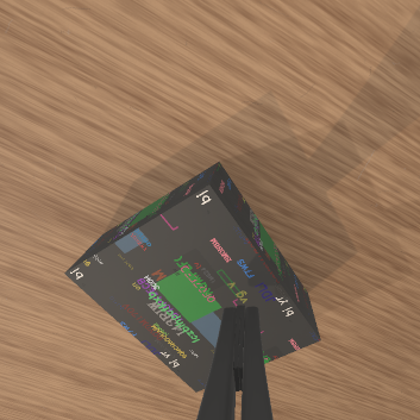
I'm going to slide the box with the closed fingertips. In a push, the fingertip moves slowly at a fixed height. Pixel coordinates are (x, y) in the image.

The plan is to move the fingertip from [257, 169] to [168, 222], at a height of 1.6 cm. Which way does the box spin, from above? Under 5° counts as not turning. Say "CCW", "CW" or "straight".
CCW
